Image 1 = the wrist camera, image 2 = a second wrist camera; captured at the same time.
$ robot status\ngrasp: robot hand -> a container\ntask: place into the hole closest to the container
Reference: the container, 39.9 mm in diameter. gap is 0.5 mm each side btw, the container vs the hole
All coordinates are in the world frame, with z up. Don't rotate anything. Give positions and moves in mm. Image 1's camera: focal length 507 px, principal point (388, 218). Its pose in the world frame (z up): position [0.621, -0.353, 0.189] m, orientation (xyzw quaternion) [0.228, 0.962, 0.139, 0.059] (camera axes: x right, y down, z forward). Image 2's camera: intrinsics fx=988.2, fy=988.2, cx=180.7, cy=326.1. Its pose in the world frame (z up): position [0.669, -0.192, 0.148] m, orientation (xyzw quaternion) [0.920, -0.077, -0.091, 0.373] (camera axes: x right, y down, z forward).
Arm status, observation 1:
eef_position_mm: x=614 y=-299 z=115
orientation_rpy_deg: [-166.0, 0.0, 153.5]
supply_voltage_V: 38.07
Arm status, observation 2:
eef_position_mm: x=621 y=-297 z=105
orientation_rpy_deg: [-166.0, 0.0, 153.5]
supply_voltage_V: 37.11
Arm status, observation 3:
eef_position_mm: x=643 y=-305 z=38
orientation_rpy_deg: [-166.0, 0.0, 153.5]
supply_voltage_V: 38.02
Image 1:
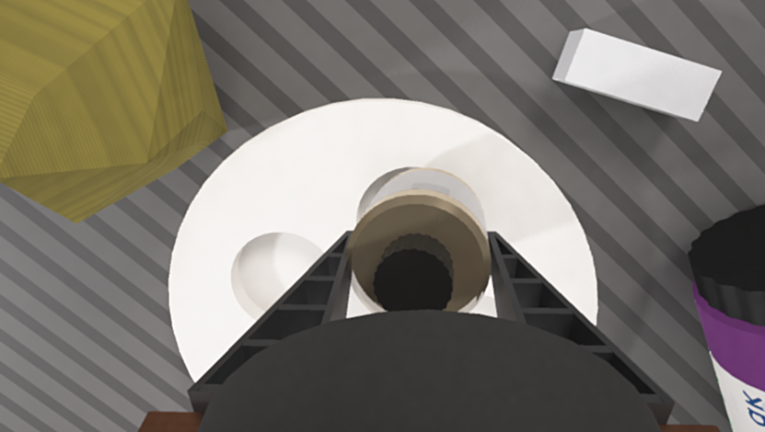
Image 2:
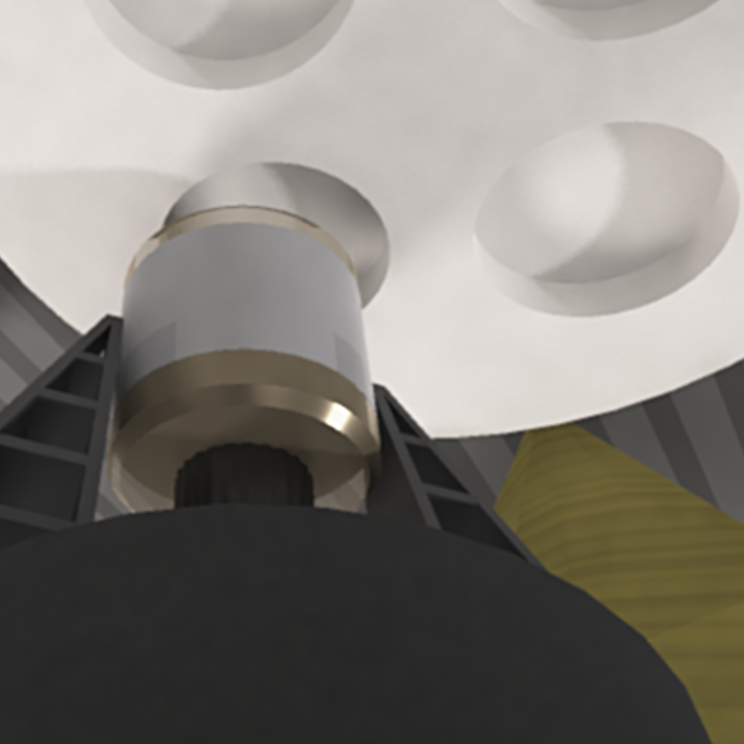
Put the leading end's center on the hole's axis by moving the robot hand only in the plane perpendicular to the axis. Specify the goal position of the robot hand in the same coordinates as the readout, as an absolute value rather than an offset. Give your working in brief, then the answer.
Now at x=643 y=-305 z=38
Move by x=5 y=0 z=0
x: 643 + 5 = 648
y: -305 + 0 = -305
z: 38 + 0 = 38
So: x=648 y=-305 z=38
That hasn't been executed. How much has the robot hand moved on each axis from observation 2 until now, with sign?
x=22 y=-8 z=-67
